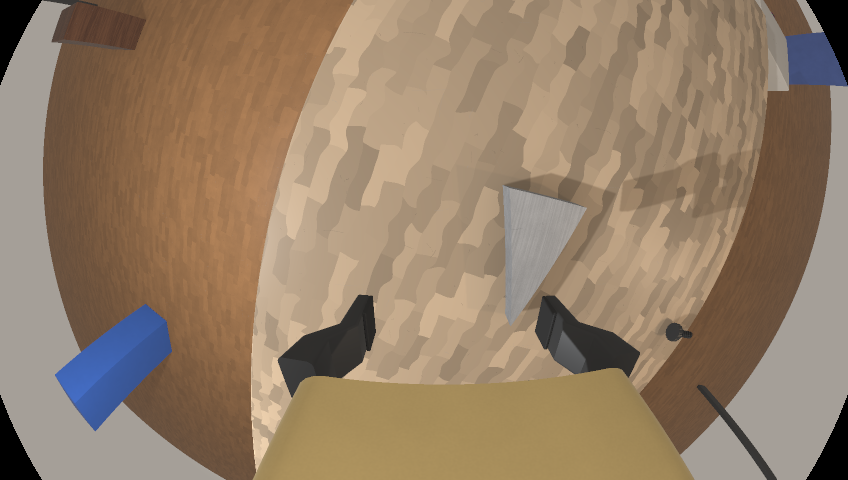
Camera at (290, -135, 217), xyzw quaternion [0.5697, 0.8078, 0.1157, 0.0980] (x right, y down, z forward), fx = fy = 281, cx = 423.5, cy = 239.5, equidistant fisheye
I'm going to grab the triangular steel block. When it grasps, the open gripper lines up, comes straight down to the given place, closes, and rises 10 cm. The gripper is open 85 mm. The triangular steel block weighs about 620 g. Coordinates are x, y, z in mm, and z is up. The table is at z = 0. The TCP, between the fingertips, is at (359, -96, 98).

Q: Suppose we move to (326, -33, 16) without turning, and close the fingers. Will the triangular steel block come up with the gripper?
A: Yes.

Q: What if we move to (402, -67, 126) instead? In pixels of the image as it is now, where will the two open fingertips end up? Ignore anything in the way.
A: (398, 421) and (553, 413)

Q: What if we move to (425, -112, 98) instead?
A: (325, 384) and (460, 392)

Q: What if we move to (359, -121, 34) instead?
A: (358, 254) and (478, 256)

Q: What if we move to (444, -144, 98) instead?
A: (280, 383) and (401, 399)

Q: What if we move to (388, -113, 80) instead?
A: (340, 326) and (480, 331)

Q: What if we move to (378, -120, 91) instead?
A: (326, 320) and (479, 325)

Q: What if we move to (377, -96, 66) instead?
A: (376, 310) and (508, 311)
